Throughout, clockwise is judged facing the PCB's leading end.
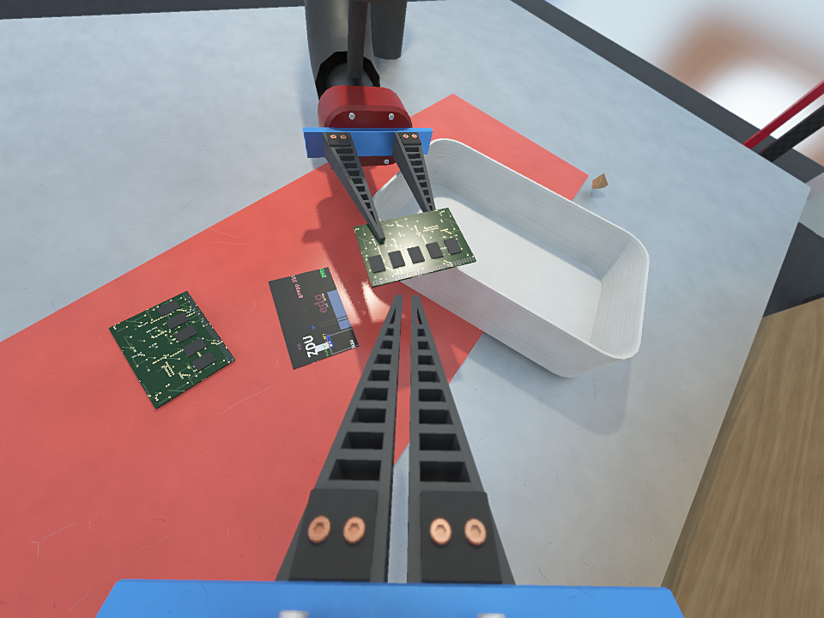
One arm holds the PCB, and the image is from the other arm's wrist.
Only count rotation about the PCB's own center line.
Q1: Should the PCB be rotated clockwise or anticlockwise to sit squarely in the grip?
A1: Clockwise
